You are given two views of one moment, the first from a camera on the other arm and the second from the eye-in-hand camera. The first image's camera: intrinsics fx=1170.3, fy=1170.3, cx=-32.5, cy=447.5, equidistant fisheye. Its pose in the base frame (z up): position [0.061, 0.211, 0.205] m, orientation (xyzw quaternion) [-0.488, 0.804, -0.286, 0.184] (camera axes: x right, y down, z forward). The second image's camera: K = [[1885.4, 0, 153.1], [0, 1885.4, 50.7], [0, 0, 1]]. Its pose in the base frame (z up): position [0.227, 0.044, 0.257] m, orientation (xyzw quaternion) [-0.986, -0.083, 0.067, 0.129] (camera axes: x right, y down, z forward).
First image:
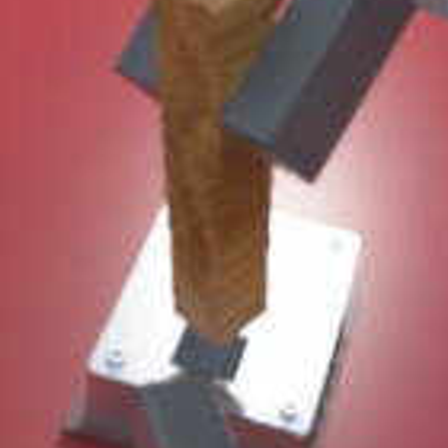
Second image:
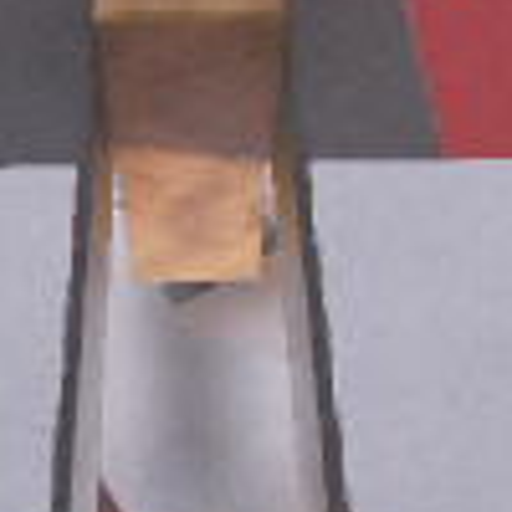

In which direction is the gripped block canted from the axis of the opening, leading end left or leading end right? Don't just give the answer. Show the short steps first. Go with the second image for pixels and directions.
Leading end at (193, 221)
50 mm back along its center line: (191, 73)
If it were straight, that would be at (146, 128)
The difference has a component of 43.9 px right
At about 10.26 px/mm, that's 43.9 / 10.26 = 4.3 mm
Its top leans asin(4.3 / 50) = 5° that way, so its leading end points left
Final answer: Left
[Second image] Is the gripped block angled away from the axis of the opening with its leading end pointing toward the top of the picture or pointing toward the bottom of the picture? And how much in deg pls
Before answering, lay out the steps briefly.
Leading end at (193, 221)
50 mm back along its center line: (191, 73)
If it were straight, that would be at (146, 128)
The difference has a component of 55.6 px toward the top of the picture
At about 10.01 px/mm, that's 55.6 / 10.01 = 5.6 mm
Its top leans asin(5.6 / 50) = 6° that way, so its leading end points toward the bottom of the picture
Final answer: Down, 6 deg
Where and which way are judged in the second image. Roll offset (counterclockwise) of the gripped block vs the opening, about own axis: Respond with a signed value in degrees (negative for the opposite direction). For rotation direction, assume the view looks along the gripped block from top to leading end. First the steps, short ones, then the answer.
Across its leading end, its midline runs from (136, 222) to (251, 220)
Matched to the opening, that would run from (143, 248) to (244, 194)
So it's rolled about 28° clockwise
Final answer: -28
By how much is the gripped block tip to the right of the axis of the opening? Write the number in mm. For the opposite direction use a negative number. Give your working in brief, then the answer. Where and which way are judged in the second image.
Leading end at (193, 221), opening at (198, 223)
Gap along the axis ≈ 10.0 mm
Pushed straight in, it lands at (201, 235)
Its miss has a component of 2.5 px right
Scale that way ≈ 7.83 px/mm
Offset = 2.5 / 7.83 = 0.3 mm
Final answer: 0.3
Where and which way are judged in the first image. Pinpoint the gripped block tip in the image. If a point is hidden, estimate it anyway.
(220, 314)
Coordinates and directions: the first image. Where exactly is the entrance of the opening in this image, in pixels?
(210, 350)
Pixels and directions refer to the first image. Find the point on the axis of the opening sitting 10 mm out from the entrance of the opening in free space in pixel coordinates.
(216, 318)
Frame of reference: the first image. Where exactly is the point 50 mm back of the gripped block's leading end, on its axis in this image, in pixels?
(217, 127)
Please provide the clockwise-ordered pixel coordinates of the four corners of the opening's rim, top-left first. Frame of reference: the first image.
(185, 318), (252, 337), (235, 384), (166, 364)
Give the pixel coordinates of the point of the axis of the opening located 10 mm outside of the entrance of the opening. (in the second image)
(191, 208)
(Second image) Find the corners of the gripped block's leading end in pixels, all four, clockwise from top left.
(135, 167), (250, 165), (253, 276), (136, 278)
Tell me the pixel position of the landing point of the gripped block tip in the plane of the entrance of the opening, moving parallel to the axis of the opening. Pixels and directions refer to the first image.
(214, 346)
